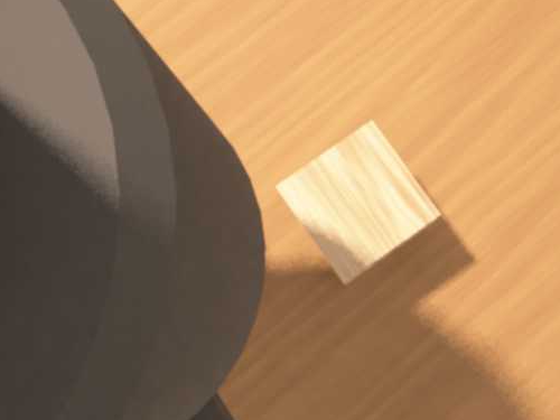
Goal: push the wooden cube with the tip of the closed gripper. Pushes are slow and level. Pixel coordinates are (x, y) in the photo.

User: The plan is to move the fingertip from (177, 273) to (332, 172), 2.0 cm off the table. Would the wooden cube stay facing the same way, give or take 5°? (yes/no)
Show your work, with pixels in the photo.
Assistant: In the photo, it goes mostly right.
The center of mass is at (357, 208).
The push's line passes above the center of mass.
Pushing right, above the center of mass, turns it clockwise.
Answer: no
